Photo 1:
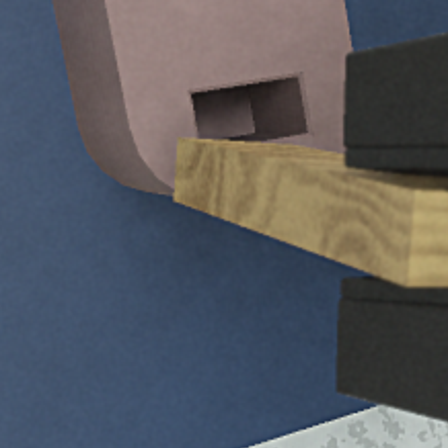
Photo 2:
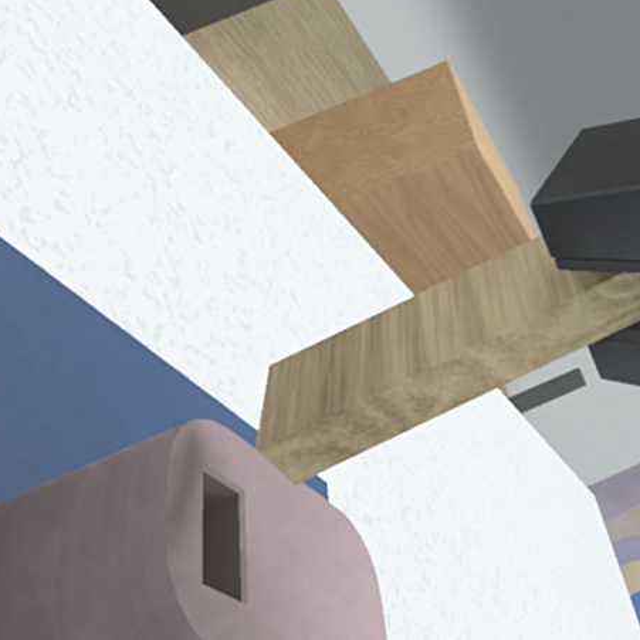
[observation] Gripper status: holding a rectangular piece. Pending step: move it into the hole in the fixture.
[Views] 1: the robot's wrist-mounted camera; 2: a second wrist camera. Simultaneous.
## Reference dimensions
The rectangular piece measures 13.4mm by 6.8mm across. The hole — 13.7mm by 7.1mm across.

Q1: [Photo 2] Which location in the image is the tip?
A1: [281, 423]
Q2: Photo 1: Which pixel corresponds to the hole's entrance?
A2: [252, 113]
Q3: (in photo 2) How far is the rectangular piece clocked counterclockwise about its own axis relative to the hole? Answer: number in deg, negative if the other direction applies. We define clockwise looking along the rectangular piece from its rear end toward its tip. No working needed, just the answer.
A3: -13
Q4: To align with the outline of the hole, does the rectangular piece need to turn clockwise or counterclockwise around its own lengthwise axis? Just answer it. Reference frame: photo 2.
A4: counterclockwise
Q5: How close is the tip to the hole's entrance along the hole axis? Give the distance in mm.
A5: 10.4 mm
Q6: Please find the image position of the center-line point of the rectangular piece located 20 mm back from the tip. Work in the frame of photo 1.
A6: [310, 191]
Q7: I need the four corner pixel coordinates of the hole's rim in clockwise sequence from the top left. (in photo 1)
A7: [191, 93], [299, 76], [309, 133], [202, 152]
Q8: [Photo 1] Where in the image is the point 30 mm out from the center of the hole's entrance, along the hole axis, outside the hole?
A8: [360, 109]
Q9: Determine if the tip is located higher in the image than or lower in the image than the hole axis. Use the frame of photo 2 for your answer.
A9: higher
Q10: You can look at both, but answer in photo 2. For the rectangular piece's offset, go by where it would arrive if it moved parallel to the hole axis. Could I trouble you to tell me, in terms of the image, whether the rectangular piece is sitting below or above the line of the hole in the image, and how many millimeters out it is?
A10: Above, 8.8 mm
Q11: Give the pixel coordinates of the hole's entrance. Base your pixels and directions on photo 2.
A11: [225, 533]
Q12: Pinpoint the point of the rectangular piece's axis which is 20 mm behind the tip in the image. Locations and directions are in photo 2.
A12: [441, 346]
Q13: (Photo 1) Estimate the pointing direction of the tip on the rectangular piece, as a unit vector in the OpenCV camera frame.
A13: [-0.53, -0.13, 0.84]
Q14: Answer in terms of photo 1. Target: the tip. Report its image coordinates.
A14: [235, 172]
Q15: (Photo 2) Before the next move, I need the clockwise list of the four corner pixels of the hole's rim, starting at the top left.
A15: [205, 468], [242, 492], [245, 600], [204, 581]
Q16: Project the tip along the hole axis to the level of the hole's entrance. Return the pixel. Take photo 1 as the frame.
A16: [205, 169]
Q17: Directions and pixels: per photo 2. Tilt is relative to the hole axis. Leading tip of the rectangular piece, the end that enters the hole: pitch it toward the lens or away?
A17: Toward the lens
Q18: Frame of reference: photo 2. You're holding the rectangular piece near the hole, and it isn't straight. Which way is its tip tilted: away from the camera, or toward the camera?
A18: away
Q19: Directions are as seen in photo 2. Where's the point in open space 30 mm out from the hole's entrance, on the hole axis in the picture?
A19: [474, 424]
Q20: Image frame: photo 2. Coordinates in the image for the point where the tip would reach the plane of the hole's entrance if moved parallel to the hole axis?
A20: [194, 460]
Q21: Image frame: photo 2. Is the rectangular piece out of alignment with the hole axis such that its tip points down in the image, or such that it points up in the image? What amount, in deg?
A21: 2° down
